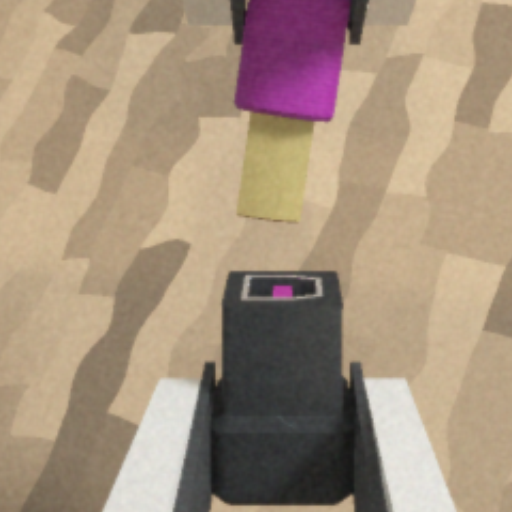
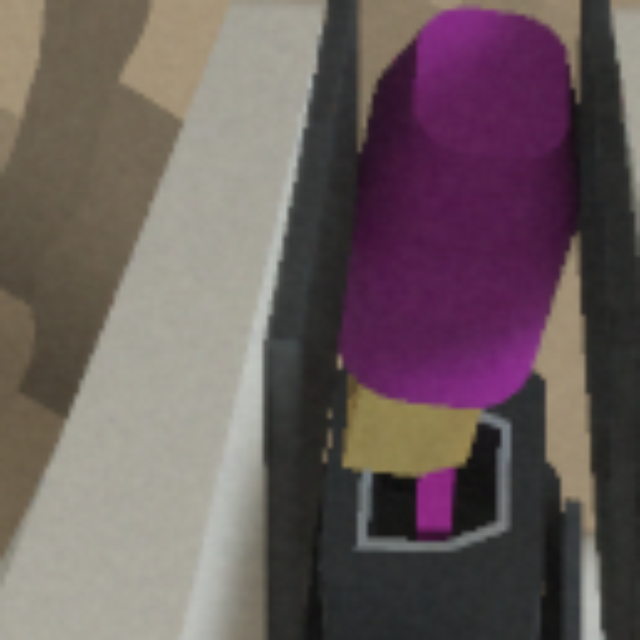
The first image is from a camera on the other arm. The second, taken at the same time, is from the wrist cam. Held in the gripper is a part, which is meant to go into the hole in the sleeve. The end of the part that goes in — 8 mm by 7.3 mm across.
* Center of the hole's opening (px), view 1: (282, 287)
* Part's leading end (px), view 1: (268, 215)
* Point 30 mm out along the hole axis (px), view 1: (282, 33)
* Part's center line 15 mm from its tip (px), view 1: (287, 88)
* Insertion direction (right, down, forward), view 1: [0.00, 0.99, 0.16]
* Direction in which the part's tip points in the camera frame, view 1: [-0.14, 0.98, 0.10]
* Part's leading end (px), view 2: (407, 415)
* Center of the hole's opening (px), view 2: (435, 473)
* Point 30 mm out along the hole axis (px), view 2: (433, 215)
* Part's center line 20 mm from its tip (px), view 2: (456, 221)
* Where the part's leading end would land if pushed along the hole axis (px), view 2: (409, 483)
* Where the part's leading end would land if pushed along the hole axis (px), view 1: (268, 289)
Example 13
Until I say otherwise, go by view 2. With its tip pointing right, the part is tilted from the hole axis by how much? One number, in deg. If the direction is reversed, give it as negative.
-9
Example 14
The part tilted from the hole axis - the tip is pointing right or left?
Left
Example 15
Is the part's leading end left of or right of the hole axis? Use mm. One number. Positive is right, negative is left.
-1.7
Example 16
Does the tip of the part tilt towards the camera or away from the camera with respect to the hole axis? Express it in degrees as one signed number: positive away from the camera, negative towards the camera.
-3
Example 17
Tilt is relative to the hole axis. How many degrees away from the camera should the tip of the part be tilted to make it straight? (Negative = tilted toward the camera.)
3°
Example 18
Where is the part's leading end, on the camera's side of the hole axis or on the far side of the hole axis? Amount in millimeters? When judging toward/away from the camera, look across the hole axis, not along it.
0.6 mm to the camera's side
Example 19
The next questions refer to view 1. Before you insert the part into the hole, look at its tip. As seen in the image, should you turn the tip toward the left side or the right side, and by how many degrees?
The right side, 8 degrees
